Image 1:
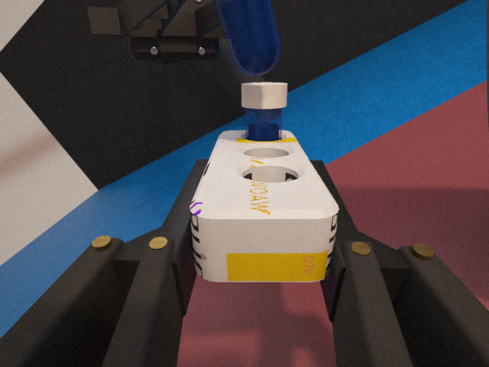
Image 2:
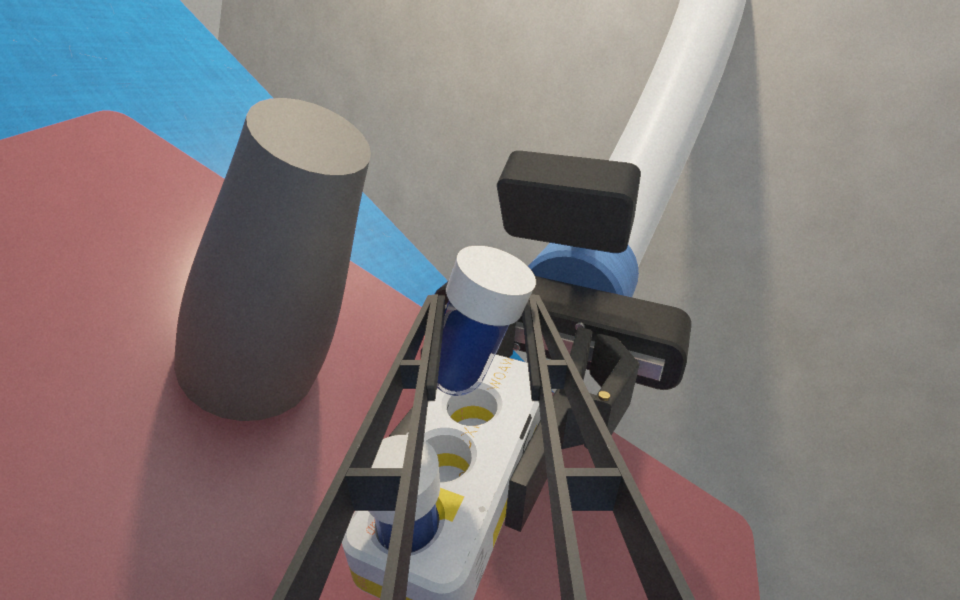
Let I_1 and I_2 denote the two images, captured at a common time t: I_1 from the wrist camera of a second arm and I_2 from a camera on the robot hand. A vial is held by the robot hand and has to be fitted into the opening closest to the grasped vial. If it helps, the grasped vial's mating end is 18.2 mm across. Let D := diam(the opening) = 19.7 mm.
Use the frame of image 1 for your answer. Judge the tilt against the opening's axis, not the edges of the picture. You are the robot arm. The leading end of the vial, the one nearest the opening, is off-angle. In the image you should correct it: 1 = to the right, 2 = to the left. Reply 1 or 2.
2

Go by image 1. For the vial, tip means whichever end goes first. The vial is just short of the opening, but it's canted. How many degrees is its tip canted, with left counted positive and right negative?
-17°

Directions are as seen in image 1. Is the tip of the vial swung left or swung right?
It's swung right.

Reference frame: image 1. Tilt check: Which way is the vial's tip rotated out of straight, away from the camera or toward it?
The tip is rotated 8° away from the camera.

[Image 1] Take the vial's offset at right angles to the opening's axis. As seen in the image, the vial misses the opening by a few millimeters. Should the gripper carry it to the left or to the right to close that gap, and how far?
To the right, 2.1 mm

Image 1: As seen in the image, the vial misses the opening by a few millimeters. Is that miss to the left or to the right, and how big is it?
To the left, 2.1 mm

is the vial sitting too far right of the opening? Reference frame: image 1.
no

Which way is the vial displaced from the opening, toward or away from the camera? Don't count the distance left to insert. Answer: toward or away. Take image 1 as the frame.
toward

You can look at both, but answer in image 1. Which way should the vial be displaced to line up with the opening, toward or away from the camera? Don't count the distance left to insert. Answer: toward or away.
away

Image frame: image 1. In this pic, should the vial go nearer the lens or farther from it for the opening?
Farther
